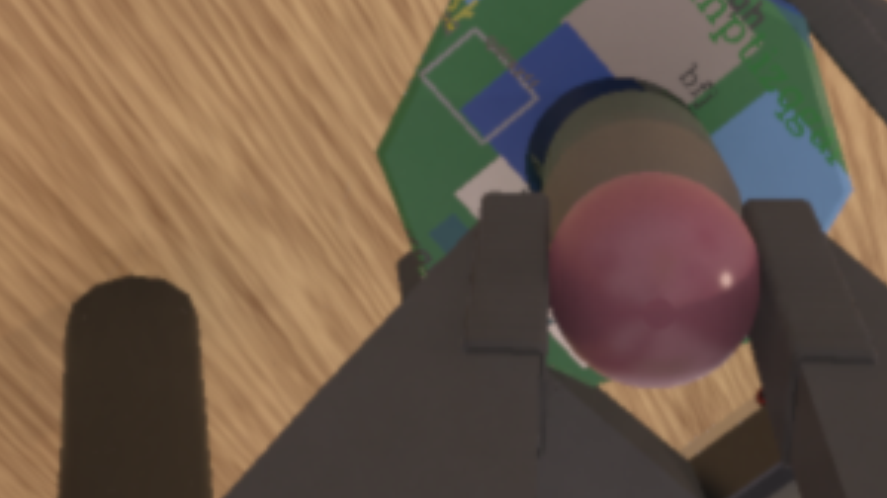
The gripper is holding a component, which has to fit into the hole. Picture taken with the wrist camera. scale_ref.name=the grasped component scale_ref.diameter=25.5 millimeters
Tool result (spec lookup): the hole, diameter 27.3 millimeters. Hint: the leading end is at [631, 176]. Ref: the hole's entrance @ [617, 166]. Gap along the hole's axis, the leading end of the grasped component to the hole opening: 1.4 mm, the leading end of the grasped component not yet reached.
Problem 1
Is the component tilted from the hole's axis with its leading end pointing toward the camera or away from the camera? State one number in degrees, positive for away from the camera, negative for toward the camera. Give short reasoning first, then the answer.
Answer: If it were straight, the component would be seen about 19° from end-on
It's seen about 13° from end-on
Its tail end leans 19 - 13 = 6° toward the camera, so its leading end points away from the camera
Final answer: 6

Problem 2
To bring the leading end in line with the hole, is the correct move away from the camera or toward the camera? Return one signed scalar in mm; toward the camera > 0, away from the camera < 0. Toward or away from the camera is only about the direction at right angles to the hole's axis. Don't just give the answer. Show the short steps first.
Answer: Leading end at [631, 176], hole at [617, 166]
Gap along the axis ≈ 1.4 mm
Pushed straight in, it lands at [631, 173]
Its miss has a component of 8.3 px away from the camera
Scale that way ≈ 6.47 px/mm
Offset = 8.3 / 6.47 = 1.3 mm
Final answer: 1.3

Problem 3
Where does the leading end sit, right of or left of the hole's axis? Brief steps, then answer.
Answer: Leading end at [631, 176], hole at [617, 166]
Gap along the axis ≈ 1.4 mm
Pushed straight in, it lands at [631, 173]
Its miss has a component of 12.1 px right
Scale that way ≈ 6.84 px/mm
Offset = 12.1 / 6.84 = 1.8 mm
Final answer: Right

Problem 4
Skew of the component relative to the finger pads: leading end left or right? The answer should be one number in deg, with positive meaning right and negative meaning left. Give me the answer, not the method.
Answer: 1

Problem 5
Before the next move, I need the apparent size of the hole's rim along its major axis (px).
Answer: 186 px

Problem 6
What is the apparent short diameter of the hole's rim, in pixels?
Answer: 175 px

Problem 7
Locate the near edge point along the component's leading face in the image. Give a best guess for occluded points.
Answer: [619, 94]

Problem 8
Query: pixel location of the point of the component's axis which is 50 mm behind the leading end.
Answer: [652, 280]

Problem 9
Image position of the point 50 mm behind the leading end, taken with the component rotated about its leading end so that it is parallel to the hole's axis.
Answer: [654, 326]
